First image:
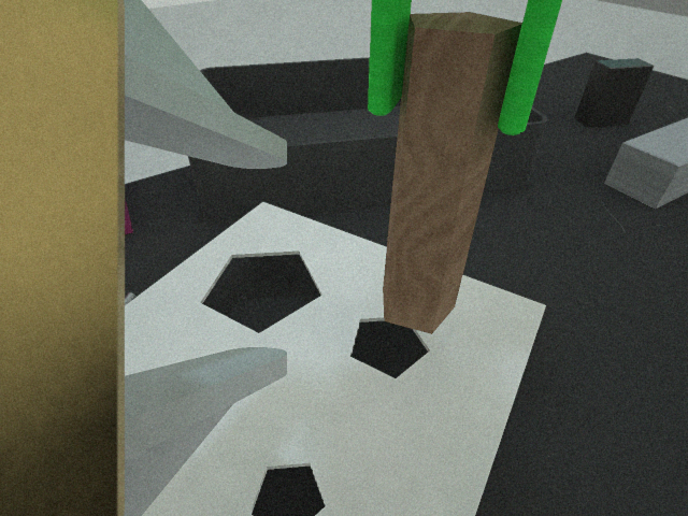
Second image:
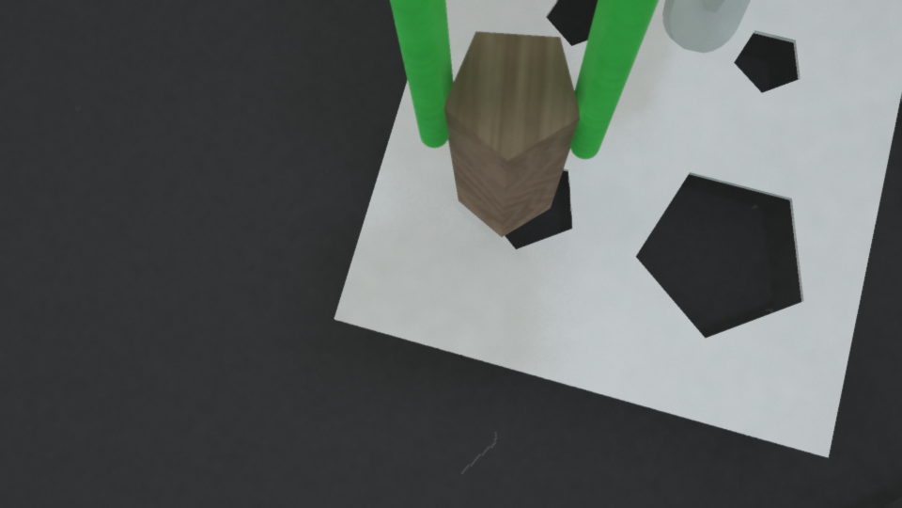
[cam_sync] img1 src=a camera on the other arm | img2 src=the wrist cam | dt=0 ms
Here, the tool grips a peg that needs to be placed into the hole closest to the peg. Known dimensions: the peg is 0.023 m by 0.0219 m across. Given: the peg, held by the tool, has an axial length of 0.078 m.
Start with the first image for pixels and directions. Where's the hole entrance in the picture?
(388, 342)

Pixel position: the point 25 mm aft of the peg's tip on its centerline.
(426, 239)

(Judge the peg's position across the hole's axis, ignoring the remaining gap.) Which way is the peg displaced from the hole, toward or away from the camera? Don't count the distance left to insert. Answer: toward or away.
away

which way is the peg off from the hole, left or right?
right

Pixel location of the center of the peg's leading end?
(415, 305)

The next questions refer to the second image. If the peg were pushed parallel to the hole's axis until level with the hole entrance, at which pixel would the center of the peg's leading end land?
(503, 208)

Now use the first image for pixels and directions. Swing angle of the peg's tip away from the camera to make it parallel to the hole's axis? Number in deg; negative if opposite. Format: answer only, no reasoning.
2.9

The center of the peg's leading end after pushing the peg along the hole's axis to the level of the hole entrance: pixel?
(409, 342)

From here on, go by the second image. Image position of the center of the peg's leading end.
(505, 190)

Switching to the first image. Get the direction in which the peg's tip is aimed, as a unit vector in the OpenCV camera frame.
[-0.02, 0.79, 0.62]

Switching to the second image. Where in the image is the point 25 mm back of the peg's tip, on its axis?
(507, 166)

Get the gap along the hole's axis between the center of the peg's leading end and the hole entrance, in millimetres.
18

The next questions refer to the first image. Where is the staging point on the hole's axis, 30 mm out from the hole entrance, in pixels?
(395, 278)

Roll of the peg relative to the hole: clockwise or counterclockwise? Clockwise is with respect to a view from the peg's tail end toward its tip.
counterclockwise

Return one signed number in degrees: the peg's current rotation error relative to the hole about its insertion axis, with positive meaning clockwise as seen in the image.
-10.7

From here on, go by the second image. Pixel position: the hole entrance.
(529, 201)

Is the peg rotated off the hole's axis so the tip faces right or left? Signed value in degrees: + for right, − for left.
0.3
